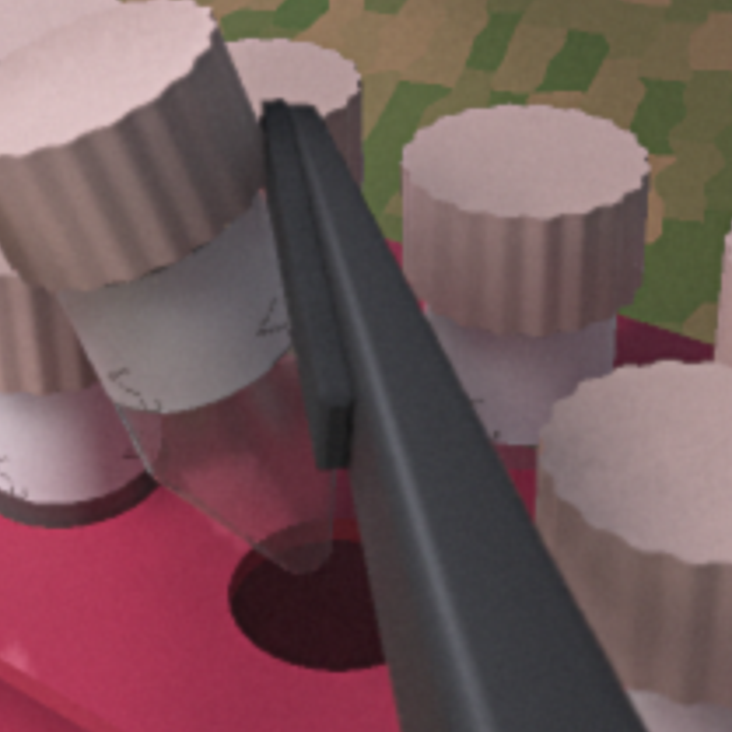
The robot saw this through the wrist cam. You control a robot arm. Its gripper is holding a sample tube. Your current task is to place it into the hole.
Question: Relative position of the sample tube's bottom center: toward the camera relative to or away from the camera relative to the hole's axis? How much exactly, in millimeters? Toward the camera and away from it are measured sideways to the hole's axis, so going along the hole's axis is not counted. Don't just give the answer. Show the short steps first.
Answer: Bottom at (306, 555), hole at (337, 590)
Gap along the axis ≈ 0.9 mm
Pushed straight in, it lands at (307, 562)
Its miss has a component of 28.6 px away from the camera
Scale that way ≈ 7.41 px/mm
Offset = 28.6 / 7.41 = 3.9 mm
=> 3.9 mm away

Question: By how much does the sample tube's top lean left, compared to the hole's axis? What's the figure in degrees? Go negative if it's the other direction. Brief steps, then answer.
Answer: Bottom at (306, 555)
50 mm back along its center line: (95, 110)
If it were straight, that would be at (283, 70)
The difference has a component of 189.8 px left
At about 12.47 px/mm, that's 189.8 / 12.47 = 15.2 mm
Its top leans asin(15.2 / 50) = 18° that way, so its bottom points right
=> 18

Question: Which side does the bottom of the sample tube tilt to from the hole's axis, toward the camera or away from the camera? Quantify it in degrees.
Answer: 1° away
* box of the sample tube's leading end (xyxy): [283, 537, 330, 574]
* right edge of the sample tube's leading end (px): (330, 549)
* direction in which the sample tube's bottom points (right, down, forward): [0.37, 0.82, 0.44]
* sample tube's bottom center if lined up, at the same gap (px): (337, 583)
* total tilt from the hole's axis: 18°
